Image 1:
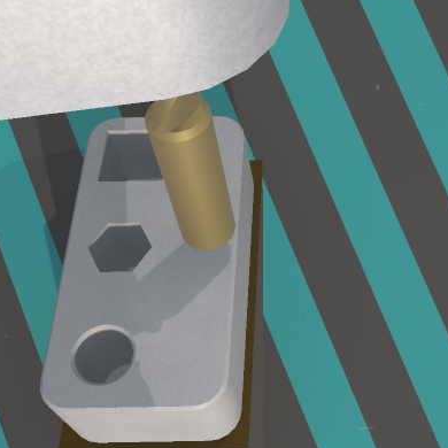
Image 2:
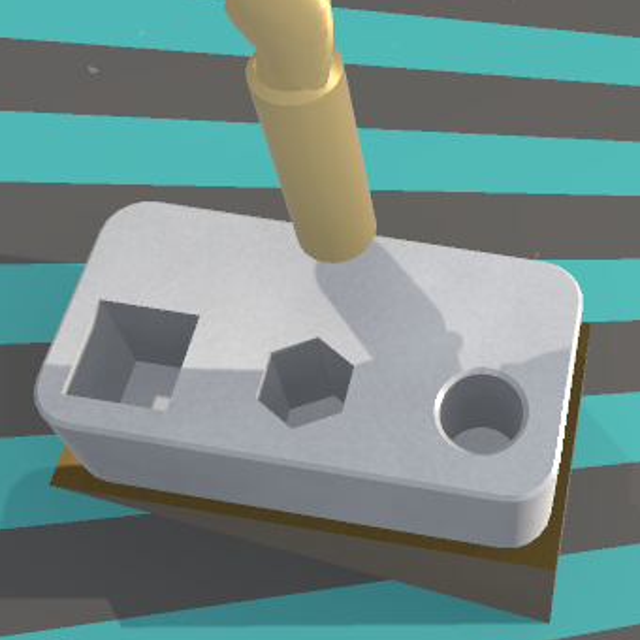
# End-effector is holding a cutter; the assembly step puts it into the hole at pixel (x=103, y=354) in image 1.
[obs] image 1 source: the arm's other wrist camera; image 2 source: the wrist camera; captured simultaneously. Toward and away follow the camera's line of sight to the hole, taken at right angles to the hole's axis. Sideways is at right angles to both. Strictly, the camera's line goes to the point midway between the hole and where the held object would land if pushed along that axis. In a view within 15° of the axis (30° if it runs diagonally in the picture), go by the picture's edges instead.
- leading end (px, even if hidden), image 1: (209, 230)
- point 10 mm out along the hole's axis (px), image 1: (90, 337)
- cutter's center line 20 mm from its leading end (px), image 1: (195, 180)
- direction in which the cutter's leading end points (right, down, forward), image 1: [0.00, 0.55, 0.84]
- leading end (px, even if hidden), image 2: (337, 233)
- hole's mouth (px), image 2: (481, 410)
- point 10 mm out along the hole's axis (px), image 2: (481, 384)
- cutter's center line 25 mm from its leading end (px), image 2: (313, 140)
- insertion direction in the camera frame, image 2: [-0.04, 0.53, 0.85]
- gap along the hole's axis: 8 mm
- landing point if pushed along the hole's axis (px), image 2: (342, 257)
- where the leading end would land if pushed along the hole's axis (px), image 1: (213, 246)

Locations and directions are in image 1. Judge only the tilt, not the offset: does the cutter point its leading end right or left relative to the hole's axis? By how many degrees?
2° left

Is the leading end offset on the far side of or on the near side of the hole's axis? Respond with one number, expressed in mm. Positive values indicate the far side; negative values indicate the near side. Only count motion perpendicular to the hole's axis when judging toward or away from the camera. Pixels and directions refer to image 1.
13

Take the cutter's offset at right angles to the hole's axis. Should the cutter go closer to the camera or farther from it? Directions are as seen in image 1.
Closer

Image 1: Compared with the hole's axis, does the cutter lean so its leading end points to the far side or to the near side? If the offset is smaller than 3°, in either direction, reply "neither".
neither
